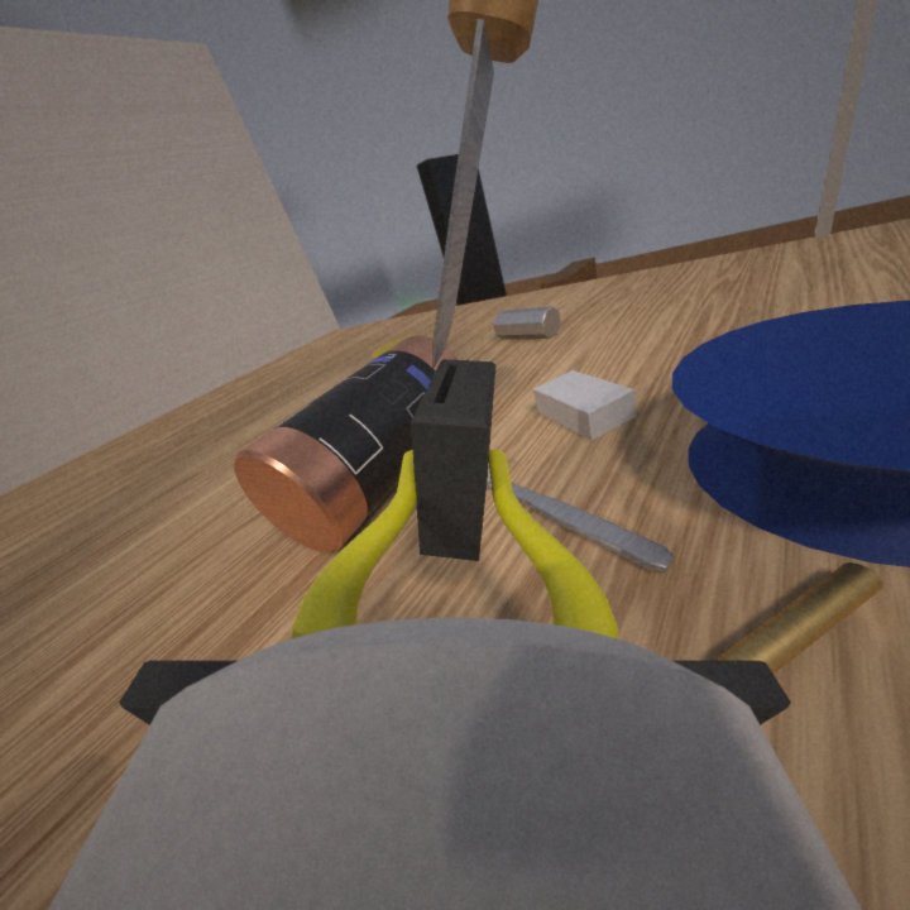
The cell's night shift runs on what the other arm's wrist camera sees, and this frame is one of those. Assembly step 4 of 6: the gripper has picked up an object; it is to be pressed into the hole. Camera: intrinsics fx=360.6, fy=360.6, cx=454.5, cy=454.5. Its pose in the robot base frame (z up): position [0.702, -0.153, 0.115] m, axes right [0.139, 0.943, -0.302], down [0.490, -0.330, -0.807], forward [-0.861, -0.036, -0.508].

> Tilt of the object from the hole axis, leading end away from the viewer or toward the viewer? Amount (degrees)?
away, 1 degree
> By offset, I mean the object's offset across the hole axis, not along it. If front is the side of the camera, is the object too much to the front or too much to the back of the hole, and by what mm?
Too much to the back, 4.4 mm.
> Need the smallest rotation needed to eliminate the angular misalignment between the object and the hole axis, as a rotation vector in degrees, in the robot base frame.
[9, -3, 0]
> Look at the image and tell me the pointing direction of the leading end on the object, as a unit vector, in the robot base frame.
[-0.12, -0.45, -0.89]
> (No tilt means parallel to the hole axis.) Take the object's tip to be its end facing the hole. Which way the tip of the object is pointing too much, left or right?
It points too much to the left.
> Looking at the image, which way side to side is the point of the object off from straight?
Left
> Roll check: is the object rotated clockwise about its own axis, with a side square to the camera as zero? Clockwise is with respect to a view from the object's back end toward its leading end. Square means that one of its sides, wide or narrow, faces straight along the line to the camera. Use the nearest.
yes
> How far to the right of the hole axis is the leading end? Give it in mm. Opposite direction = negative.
-2.0
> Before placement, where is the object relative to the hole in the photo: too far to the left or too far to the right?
It's too far to the left.
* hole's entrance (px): [447, 381]
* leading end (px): [439, 356]
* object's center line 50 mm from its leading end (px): [477, 113]
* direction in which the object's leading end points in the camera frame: [-0.17, 0.80, 0.57]
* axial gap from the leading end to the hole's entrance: 5.5 mm
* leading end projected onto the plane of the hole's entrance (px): [439, 375]
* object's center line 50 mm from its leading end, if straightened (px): [435, 109]
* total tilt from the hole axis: 10 degrees
